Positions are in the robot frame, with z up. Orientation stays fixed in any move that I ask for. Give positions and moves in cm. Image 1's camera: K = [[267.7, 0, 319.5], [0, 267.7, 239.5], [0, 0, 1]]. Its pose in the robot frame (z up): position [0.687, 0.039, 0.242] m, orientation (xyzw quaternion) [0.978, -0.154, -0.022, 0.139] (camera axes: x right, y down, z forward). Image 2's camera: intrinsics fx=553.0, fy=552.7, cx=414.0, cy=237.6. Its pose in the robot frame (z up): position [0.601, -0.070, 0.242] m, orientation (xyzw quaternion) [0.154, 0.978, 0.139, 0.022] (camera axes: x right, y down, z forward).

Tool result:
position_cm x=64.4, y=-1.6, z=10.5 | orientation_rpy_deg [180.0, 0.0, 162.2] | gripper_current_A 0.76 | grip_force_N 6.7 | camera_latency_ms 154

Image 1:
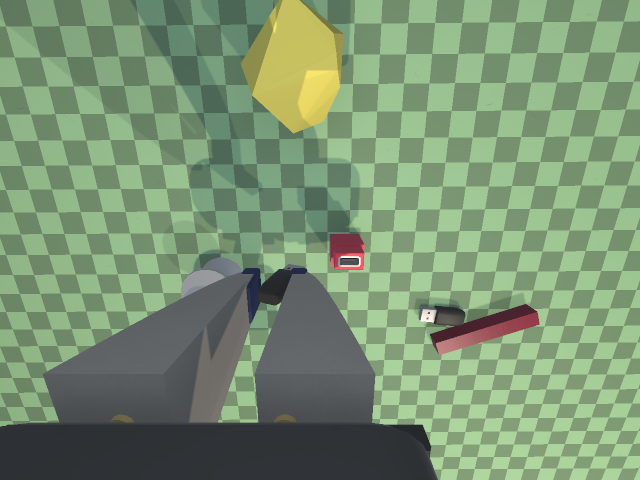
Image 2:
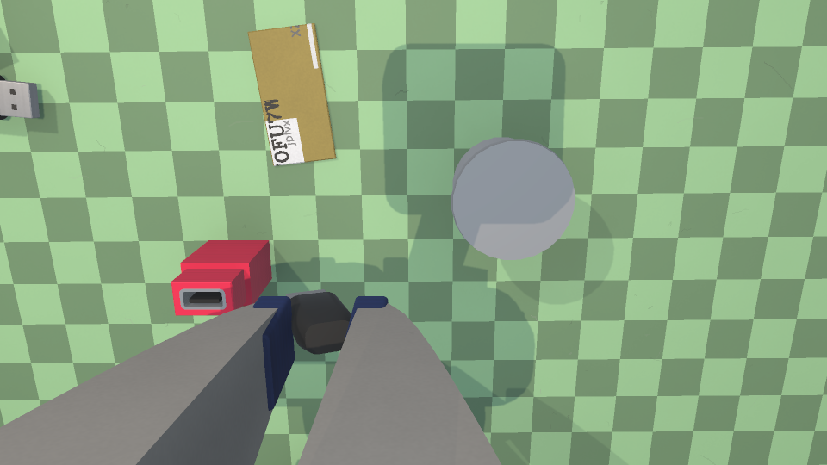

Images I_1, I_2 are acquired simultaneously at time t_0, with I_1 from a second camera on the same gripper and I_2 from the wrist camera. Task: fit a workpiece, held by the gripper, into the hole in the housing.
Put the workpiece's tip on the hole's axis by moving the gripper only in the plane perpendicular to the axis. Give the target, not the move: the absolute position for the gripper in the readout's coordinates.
x=67.7, y=-2.4, z=10.5
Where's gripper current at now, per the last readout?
0.76 A
